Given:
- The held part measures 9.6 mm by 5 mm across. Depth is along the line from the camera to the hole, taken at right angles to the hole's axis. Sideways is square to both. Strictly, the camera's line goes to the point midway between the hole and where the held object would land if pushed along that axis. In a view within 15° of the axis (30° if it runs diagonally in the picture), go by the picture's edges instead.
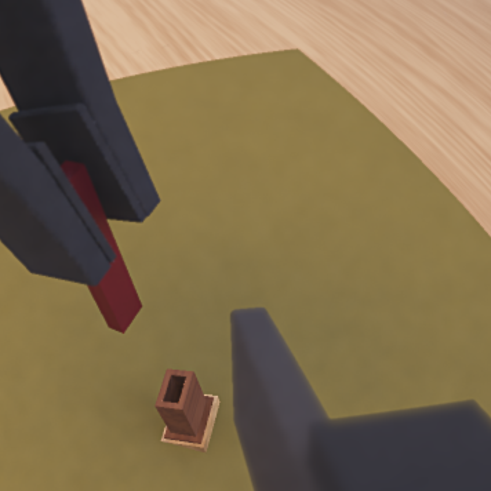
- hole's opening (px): (174, 388)
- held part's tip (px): (125, 316)
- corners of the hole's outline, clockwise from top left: (171, 374), (186, 376), (178, 402), (162, 400)
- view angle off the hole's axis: 35°
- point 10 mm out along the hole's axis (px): (166, 371)
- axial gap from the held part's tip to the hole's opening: 37 mm
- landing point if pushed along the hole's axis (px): (163, 387)
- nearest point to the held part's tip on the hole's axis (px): (139, 317)
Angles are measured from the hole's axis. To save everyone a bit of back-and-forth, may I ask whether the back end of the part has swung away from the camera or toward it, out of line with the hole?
Toward
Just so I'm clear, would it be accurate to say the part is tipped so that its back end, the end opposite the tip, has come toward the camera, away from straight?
Yes
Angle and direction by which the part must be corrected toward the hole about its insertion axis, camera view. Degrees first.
15° counterclockwise
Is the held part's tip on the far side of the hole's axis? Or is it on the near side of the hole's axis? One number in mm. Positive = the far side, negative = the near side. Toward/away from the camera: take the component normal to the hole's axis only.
3
